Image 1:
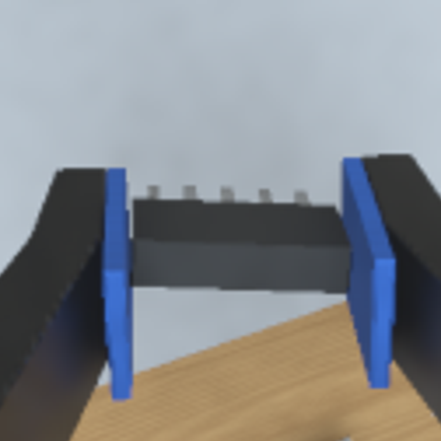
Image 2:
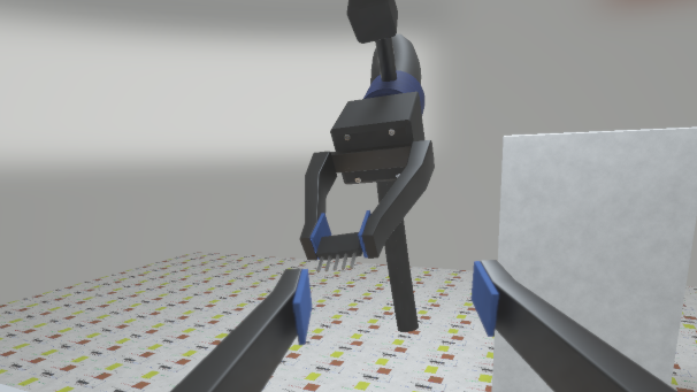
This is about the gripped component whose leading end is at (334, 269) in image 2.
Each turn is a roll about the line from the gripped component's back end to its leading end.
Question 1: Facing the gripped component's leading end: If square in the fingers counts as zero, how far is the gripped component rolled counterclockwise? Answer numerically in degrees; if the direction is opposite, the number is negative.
5
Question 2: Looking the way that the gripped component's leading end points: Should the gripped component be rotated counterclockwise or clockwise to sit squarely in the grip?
Counterclockwise
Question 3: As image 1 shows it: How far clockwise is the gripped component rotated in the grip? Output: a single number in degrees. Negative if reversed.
5
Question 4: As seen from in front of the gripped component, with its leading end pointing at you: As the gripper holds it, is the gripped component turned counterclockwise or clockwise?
Counterclockwise
